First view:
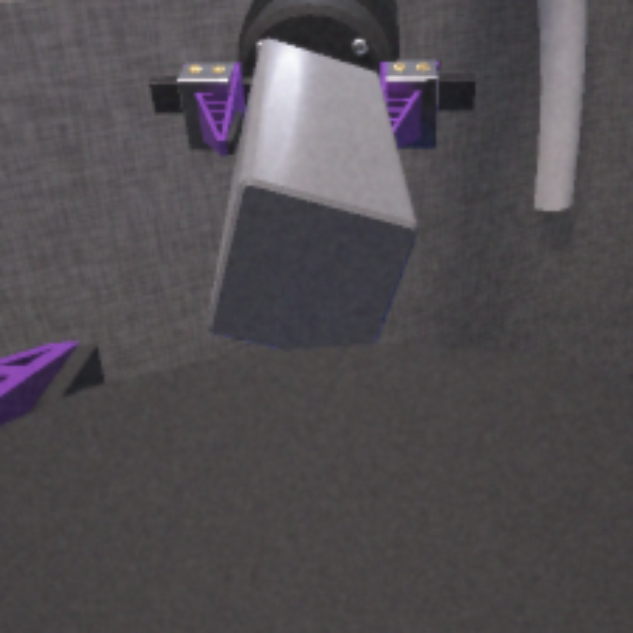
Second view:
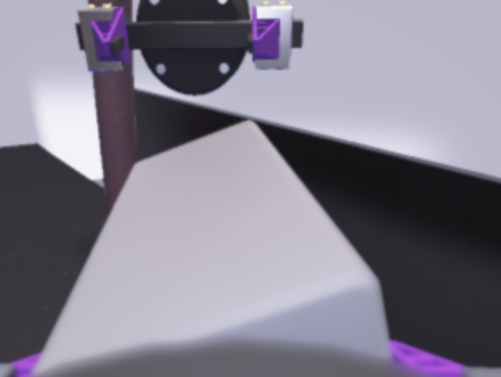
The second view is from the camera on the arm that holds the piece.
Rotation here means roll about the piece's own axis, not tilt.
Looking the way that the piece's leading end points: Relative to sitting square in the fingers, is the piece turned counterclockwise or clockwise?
Counterclockwise

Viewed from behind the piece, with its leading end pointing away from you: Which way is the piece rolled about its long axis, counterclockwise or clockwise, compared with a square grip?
Counterclockwise

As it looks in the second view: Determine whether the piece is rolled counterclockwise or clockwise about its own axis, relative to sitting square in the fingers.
Counterclockwise
